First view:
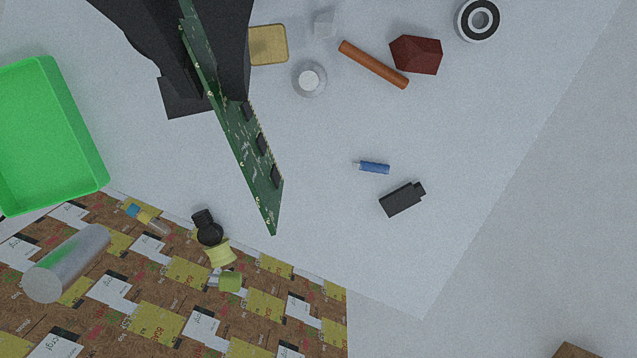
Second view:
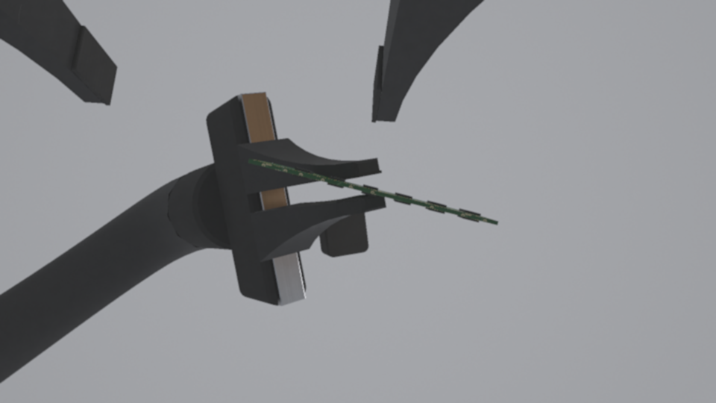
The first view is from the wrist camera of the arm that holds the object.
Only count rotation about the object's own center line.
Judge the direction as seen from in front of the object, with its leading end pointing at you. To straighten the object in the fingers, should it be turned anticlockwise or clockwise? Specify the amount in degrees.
anticlockwise, 25°
